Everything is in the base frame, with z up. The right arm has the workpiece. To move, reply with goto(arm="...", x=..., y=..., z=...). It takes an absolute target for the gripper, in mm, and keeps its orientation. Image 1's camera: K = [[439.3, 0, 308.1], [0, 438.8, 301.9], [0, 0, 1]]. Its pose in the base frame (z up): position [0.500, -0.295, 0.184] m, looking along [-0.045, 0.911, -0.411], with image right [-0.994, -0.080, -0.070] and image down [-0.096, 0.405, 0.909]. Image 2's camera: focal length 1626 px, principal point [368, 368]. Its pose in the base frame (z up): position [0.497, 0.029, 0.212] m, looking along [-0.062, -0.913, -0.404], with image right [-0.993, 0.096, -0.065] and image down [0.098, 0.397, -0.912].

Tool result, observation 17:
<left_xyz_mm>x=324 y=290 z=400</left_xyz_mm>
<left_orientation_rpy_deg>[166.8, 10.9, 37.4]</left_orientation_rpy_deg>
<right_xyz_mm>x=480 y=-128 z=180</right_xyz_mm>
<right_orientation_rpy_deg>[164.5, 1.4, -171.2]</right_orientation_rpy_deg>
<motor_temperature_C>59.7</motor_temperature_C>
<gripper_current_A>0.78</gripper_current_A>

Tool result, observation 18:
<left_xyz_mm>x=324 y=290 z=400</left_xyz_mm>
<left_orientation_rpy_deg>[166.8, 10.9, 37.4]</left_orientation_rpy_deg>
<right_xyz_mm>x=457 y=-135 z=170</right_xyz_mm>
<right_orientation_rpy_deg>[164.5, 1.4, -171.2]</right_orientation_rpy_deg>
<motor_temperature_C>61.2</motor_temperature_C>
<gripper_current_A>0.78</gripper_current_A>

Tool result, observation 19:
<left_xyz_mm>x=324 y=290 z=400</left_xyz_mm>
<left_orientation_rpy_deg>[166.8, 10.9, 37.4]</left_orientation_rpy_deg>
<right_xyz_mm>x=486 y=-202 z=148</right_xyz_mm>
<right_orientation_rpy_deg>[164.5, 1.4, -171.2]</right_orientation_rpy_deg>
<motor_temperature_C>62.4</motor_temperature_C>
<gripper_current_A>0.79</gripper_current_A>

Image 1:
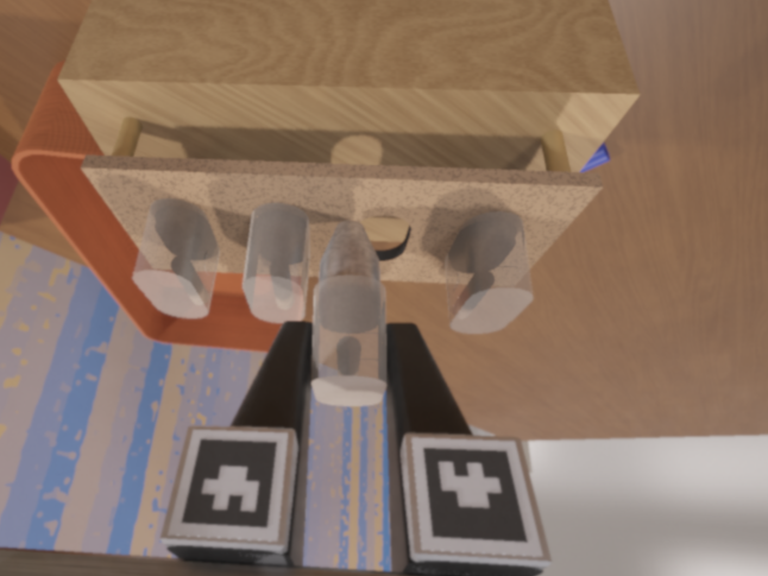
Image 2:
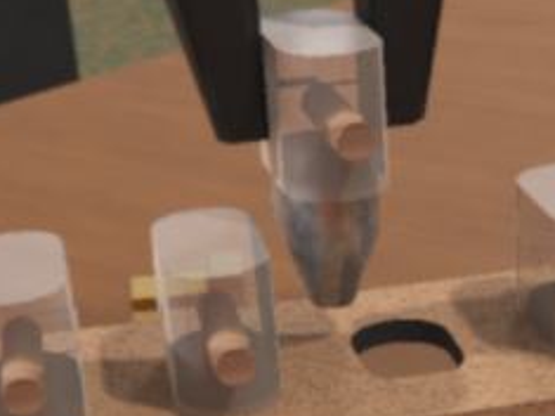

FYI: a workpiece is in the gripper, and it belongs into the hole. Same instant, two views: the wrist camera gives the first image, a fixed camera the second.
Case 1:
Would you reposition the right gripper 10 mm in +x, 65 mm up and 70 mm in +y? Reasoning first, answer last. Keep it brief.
Now at x=486 y=-202 z=148
Move by x=10 y=70 z=65
x: 486 + 10 = 496
y: -202 + 70 = -132
z: 148 + 65 = 213
=> goto(arm="right", x=496, y=-132, z=213)
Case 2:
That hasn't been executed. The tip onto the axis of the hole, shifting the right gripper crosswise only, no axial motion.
goto(arm="right", x=476, y=-192, z=148)
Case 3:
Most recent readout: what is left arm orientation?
[166.8, 10.9, 37.4]
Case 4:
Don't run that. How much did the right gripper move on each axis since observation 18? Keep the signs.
x=29 y=-67 z=-22
